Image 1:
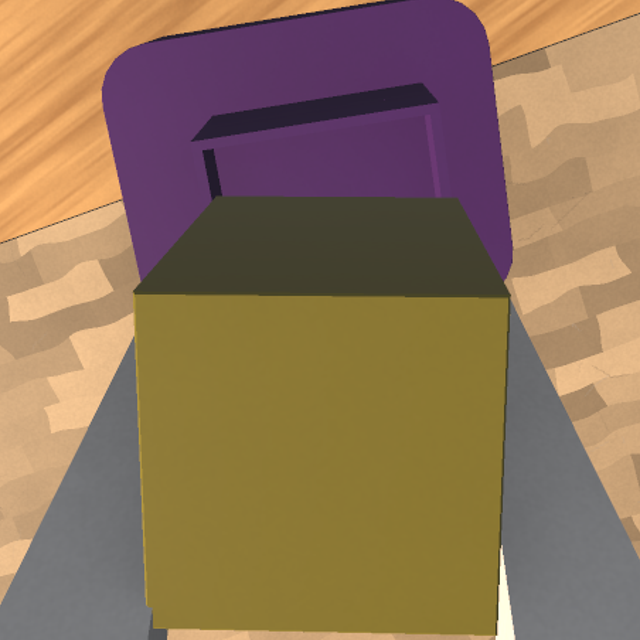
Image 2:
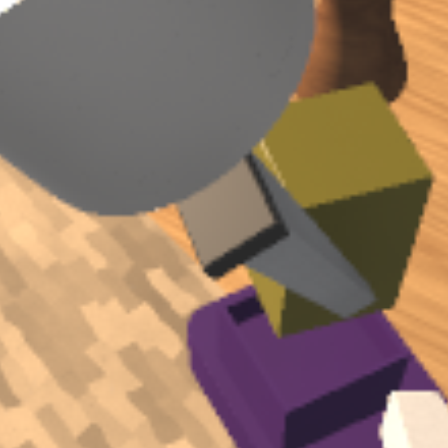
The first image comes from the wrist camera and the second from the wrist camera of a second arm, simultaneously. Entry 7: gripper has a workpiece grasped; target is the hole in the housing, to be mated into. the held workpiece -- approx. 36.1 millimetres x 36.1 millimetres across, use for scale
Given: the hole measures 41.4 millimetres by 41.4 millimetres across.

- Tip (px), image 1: (336, 312)
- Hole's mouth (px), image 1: (333, 242)
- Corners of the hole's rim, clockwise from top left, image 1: (202, 150), (430, 114), (459, 330), (243, 362)
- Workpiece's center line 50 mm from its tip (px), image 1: (322, 448)
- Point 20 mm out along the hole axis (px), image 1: (334, 274)
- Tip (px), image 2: (312, 276)
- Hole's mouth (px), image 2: (311, 329)
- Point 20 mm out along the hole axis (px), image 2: (316, 295)
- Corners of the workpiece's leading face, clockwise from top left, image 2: (235, 246), (345, 218), (394, 307), (277, 338)
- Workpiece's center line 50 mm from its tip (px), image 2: (334, 157)
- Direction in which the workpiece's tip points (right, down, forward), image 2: [0.05, 0.57, 0.82]
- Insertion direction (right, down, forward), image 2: [0.08, 0.53, 0.84]
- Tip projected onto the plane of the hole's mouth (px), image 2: (305, 332)
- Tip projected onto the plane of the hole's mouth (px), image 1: (335, 255)

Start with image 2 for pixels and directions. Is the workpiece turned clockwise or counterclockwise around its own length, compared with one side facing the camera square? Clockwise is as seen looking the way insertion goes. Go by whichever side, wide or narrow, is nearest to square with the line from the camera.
Counterclockwise

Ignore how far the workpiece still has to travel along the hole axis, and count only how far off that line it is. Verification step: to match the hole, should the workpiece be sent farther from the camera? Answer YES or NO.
YES

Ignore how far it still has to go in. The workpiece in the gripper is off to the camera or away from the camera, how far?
To the camera, 1.4 mm.

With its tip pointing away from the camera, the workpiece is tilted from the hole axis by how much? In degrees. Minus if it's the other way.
-3.0

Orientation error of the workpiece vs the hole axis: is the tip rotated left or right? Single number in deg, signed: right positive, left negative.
-1.6

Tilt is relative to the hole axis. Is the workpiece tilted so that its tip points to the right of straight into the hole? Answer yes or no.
no

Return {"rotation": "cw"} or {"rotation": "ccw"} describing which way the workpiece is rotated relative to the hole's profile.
{"rotation": "cw"}

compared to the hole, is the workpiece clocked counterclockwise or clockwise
clockwise

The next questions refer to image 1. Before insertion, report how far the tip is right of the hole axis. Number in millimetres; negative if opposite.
0.3
